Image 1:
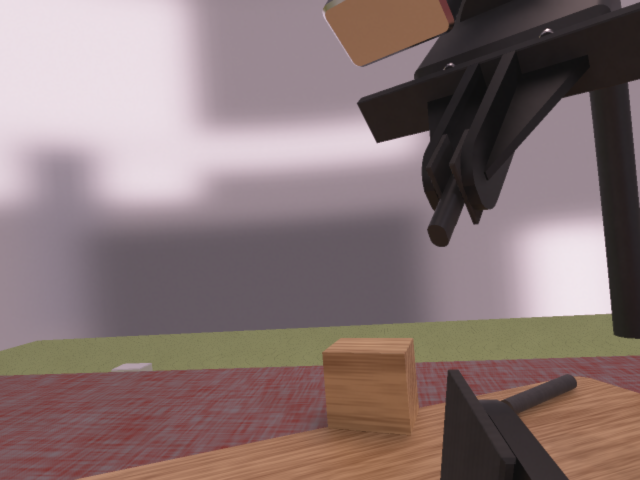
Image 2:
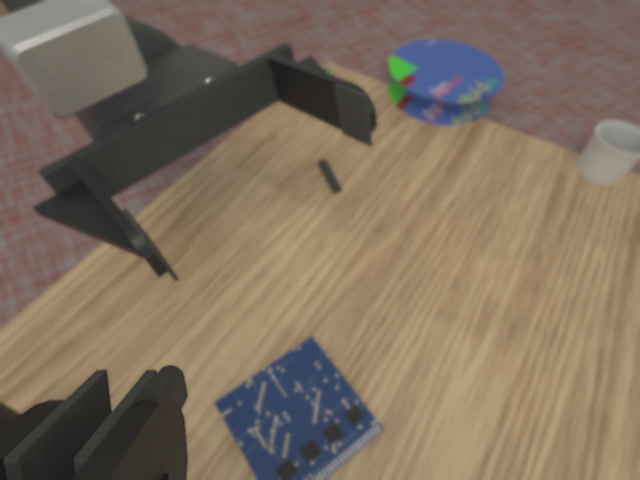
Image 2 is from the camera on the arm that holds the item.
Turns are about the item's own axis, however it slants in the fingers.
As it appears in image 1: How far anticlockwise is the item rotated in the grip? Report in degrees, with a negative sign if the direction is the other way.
-6.4
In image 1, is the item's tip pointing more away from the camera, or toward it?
Toward
